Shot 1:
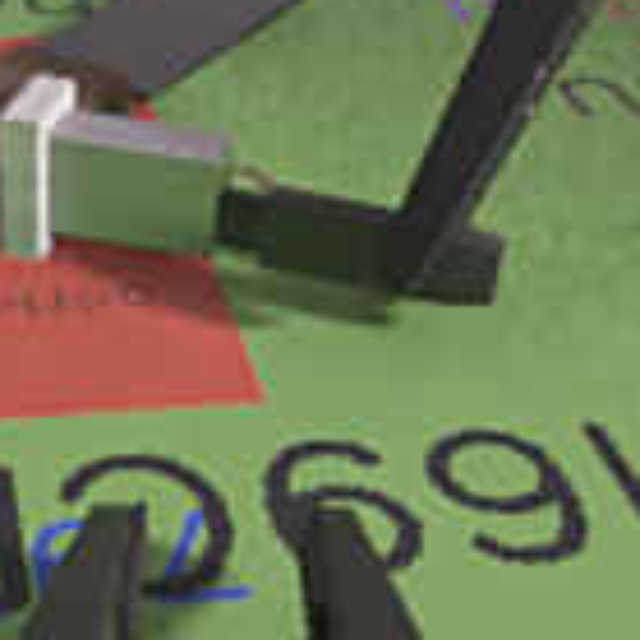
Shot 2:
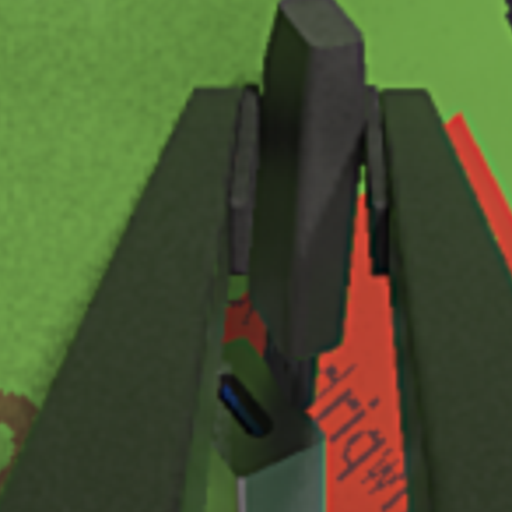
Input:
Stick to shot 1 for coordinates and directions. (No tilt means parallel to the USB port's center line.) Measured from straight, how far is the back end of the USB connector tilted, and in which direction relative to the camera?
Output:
4.5°, toward the camera
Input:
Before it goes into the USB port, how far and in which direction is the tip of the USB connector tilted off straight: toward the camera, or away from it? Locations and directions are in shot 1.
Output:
4.5° away from the camera
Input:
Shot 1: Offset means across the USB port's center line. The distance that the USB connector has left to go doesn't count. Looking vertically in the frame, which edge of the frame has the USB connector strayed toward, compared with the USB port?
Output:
The bottom edge
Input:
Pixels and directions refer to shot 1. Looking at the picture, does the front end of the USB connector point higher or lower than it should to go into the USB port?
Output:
higher
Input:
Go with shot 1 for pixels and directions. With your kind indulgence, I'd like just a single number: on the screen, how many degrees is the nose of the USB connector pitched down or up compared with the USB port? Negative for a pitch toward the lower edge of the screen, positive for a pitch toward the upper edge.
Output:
+2.3°
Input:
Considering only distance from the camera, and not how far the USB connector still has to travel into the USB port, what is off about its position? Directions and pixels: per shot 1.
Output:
It is too close to the camera
